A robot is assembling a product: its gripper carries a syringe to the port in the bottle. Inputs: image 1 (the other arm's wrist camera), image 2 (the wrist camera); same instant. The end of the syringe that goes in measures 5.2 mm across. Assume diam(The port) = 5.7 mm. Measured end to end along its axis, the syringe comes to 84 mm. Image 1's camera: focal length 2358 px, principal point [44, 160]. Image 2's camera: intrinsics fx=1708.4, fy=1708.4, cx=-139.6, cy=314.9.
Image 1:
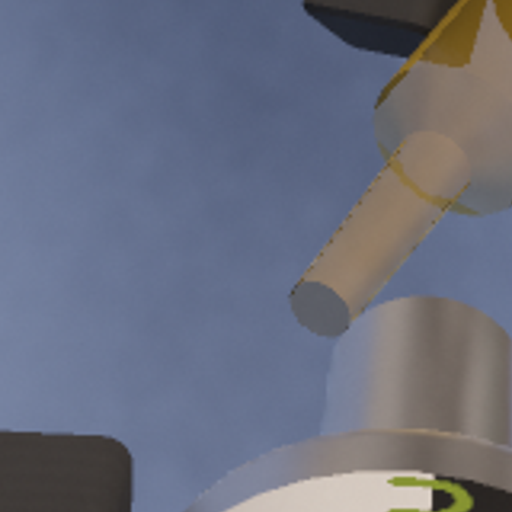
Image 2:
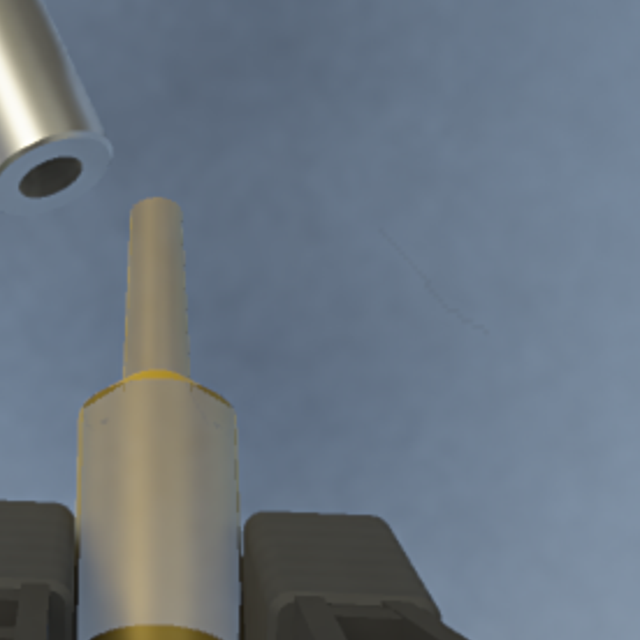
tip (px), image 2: [156, 213]
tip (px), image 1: [319, 309]

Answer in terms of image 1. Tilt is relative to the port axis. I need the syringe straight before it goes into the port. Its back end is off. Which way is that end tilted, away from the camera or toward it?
Toward the camera.

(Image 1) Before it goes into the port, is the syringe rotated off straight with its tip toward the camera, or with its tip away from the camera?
It's rotated with its tip away from the camera.
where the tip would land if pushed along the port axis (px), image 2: [126, 150]
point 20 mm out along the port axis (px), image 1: [437, 216]
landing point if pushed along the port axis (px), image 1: [311, 365]
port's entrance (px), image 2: [50, 177]
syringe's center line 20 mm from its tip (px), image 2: [156, 419]

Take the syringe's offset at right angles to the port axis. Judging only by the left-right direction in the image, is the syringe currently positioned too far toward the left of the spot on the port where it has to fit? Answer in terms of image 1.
Yes

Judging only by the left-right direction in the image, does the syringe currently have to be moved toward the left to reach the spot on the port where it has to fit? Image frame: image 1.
No
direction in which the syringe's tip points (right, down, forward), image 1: [-0.52, 0.52, -0.67]
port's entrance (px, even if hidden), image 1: [426, 376]

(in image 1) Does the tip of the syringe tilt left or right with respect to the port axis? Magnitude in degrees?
21 degrees left

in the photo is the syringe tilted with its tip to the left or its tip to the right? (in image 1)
left

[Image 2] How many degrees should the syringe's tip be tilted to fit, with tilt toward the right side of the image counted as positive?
-19°
